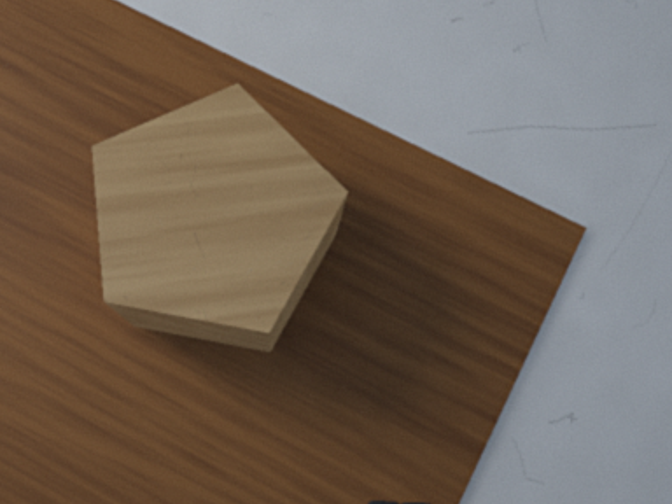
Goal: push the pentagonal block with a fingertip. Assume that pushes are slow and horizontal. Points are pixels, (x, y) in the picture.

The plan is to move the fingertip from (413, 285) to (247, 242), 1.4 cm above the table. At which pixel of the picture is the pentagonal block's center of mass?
(216, 230)

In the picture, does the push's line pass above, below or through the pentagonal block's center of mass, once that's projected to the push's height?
Through it

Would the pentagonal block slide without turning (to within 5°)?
Yes
